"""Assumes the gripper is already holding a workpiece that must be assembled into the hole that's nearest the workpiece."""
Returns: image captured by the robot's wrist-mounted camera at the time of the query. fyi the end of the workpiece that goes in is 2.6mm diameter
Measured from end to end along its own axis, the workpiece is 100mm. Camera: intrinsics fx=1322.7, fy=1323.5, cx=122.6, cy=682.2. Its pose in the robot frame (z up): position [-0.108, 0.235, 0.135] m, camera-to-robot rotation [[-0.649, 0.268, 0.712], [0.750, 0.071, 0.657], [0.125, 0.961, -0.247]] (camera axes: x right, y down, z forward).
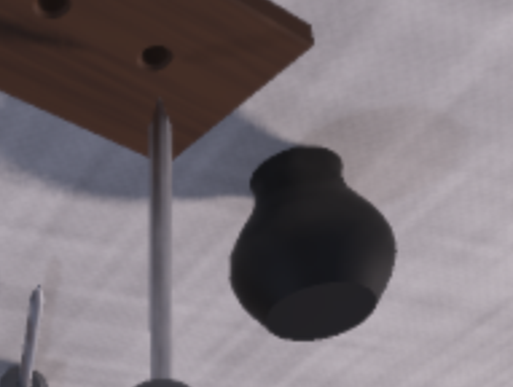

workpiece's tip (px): [159, 98]
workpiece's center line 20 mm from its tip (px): [160, 252]
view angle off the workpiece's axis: 54°
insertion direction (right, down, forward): [-0.13, -0.96, 0.25]
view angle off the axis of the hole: 51°
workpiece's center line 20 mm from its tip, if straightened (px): [182, 247]
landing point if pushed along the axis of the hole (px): [154, 67]
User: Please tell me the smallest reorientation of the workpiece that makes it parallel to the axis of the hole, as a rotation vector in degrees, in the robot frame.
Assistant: [-4, -6, 0]
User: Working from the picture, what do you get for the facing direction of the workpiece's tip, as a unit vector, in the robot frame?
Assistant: [-0.11, 0.07, -0.99]
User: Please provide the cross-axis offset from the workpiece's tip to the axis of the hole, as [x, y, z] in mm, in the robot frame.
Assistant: [-1.1, -1.0, 0.0]
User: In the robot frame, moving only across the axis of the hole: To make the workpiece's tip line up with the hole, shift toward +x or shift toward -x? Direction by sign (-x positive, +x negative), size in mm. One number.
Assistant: 1.1
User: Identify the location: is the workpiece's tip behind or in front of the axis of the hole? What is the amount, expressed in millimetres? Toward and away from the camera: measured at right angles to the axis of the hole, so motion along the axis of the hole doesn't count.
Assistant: behind, 1.5 mm
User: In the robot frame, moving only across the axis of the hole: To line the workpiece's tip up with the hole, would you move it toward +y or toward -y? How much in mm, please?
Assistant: -y, 1.0 mm
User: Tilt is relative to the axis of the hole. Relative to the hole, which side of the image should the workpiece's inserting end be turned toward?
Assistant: Left
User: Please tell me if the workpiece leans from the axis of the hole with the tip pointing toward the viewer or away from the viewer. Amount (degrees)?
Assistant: toward, 1°
